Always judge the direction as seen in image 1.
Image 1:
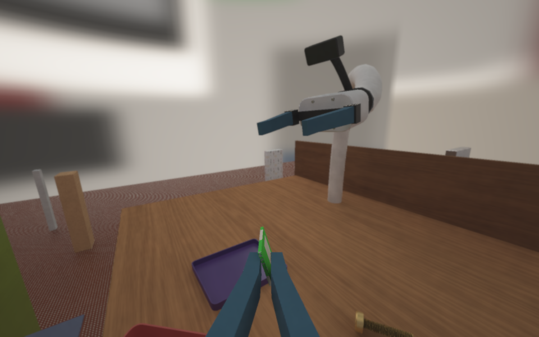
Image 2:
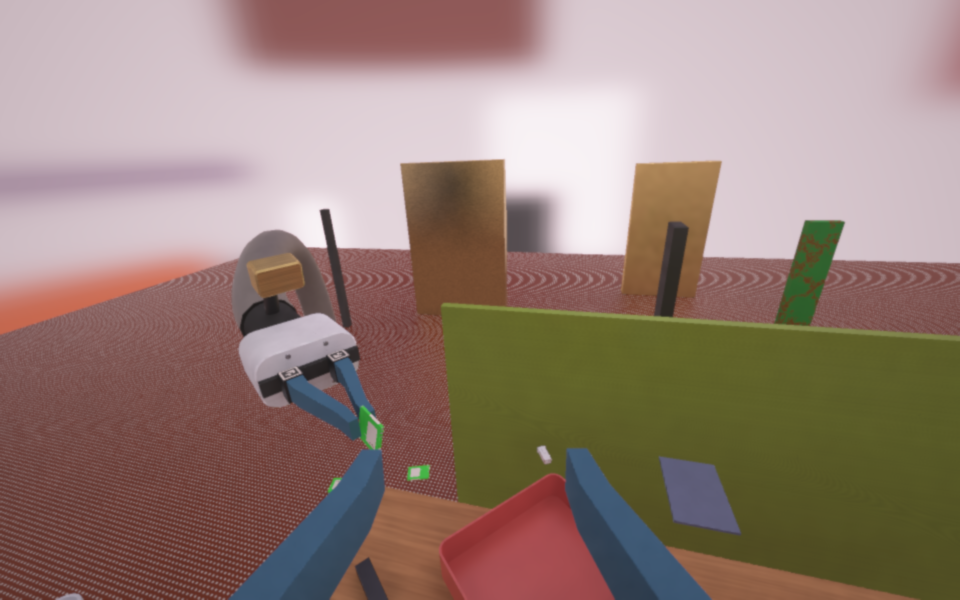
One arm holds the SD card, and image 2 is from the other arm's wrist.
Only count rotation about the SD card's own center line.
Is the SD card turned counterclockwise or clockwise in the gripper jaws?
Counterclockwise
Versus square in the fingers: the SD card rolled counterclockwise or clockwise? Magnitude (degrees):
Counterclockwise, 16°
